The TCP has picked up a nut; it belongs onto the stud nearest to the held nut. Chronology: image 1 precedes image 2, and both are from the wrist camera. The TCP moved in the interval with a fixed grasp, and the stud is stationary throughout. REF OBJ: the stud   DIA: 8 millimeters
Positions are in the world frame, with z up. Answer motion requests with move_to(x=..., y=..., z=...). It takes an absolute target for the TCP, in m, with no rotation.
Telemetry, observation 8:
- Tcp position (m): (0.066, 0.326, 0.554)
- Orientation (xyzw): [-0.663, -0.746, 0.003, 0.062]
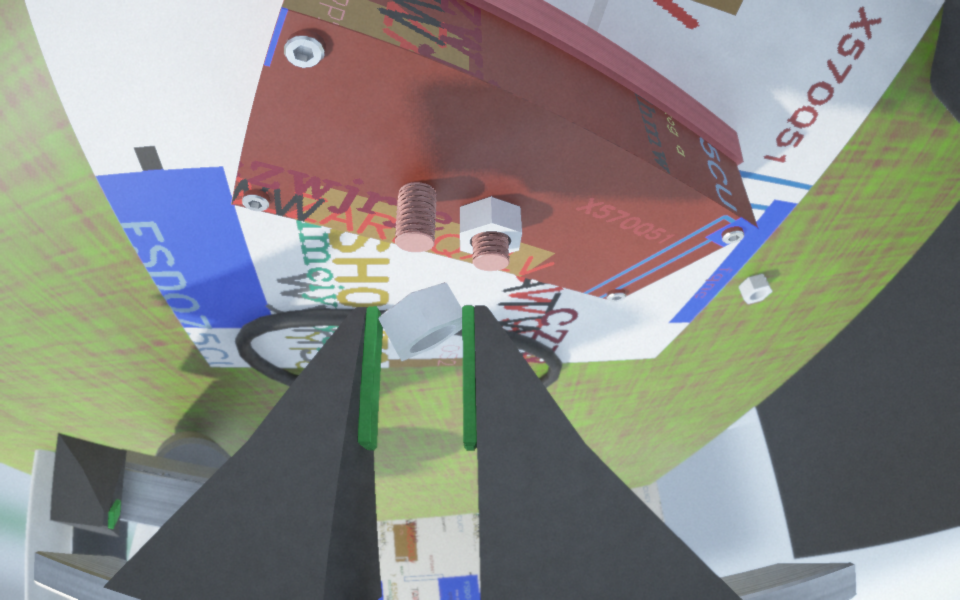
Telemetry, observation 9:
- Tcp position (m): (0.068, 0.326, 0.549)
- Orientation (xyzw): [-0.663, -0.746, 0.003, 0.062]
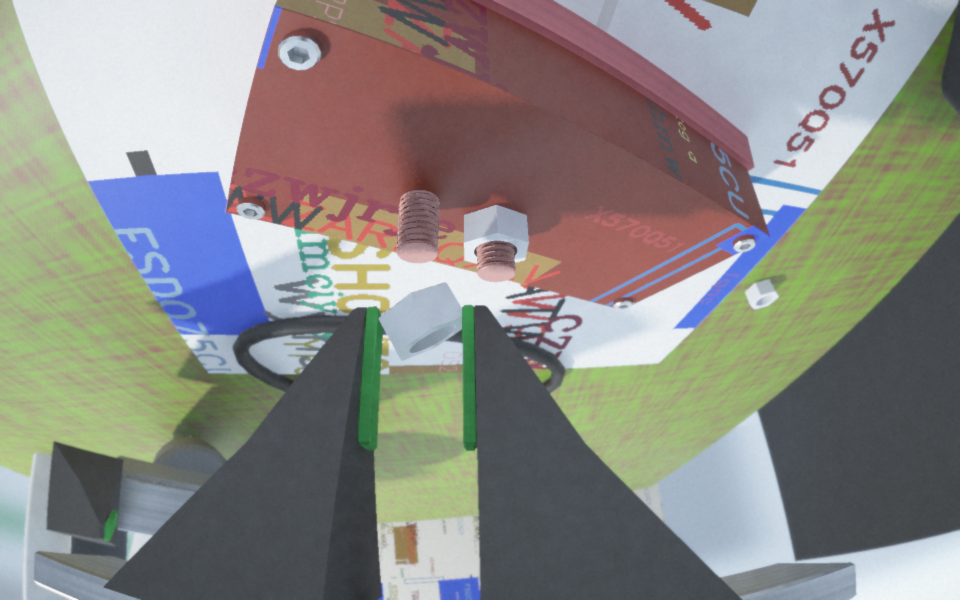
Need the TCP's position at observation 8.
(0.066, 0.326, 0.554)

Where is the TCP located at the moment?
(0.068, 0.326, 0.549)

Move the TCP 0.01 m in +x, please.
move_to(x=0.078, y=0.326, z=0.549)

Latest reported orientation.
[-0.663, -0.746, 0.003, 0.062]
